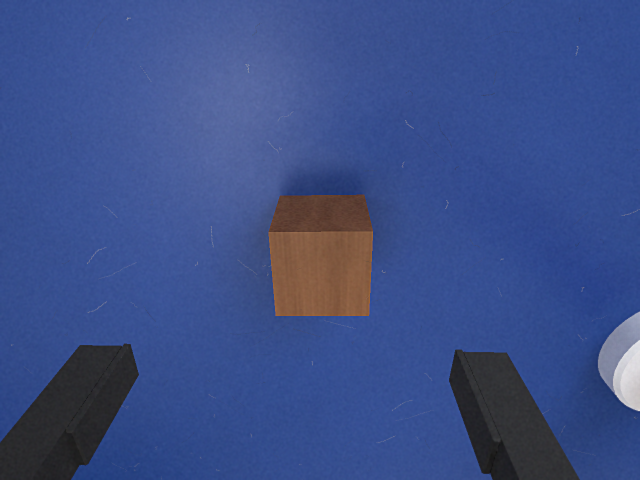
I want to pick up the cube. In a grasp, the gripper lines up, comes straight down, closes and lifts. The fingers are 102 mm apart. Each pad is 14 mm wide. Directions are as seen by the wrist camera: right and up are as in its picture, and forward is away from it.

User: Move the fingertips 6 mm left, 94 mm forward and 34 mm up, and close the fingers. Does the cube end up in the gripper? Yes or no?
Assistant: Yes

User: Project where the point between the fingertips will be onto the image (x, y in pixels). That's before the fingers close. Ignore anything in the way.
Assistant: [292, 248]

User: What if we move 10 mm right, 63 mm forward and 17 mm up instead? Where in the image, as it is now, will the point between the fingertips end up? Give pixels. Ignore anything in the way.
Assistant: [322, 286]

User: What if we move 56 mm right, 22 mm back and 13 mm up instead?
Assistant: [499, 338]
